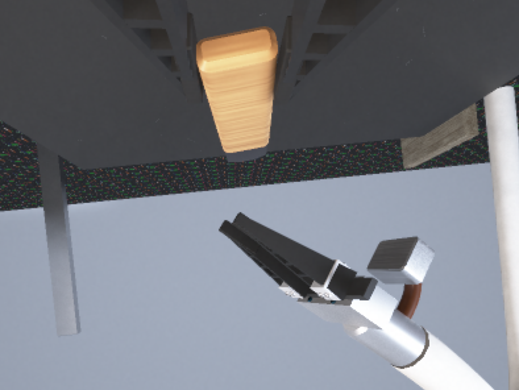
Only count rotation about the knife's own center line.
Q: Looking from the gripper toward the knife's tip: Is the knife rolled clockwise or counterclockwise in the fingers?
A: Counterclockwise
